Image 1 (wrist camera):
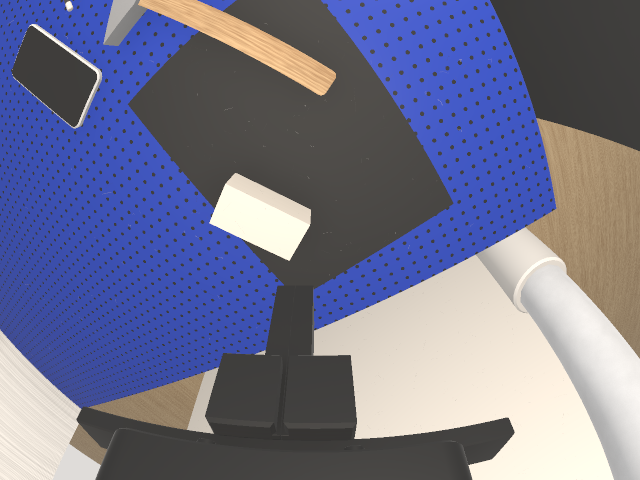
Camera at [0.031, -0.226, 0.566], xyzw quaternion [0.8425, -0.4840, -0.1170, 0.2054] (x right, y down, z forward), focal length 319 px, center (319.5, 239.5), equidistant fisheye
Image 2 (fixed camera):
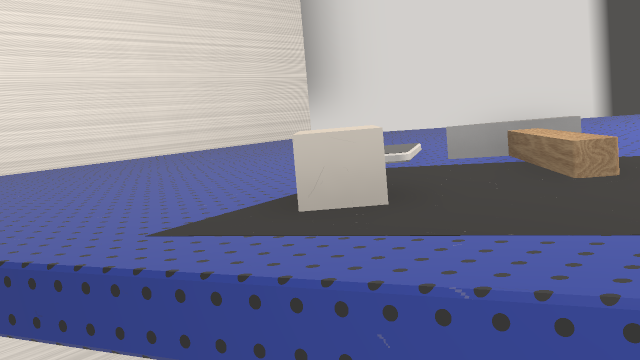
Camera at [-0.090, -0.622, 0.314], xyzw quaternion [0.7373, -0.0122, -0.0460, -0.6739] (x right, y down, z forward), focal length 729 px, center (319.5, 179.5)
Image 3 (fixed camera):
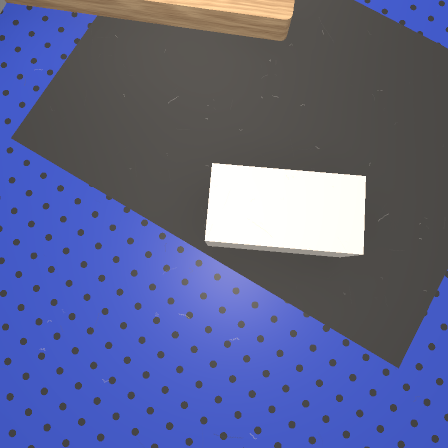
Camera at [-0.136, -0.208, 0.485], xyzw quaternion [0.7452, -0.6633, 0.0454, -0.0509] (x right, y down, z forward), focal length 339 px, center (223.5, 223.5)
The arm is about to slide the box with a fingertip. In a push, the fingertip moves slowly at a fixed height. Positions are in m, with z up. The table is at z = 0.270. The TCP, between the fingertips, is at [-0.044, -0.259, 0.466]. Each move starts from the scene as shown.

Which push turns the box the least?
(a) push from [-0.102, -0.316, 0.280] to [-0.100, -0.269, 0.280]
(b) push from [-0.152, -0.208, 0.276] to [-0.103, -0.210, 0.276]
(a)

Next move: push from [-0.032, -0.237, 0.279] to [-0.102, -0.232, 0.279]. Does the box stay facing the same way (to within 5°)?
No.

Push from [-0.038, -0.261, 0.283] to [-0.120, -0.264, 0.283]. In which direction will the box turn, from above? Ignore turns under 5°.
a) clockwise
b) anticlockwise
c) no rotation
a

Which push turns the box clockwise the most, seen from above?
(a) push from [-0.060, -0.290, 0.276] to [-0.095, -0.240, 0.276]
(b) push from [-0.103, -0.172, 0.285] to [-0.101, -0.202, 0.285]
(a)

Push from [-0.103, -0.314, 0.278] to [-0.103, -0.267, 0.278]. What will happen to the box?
It slides along with almost no turn.

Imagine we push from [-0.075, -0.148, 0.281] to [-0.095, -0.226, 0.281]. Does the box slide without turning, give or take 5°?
Yes

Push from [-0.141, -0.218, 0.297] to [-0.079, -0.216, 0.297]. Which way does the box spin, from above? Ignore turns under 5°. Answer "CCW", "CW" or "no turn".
CW
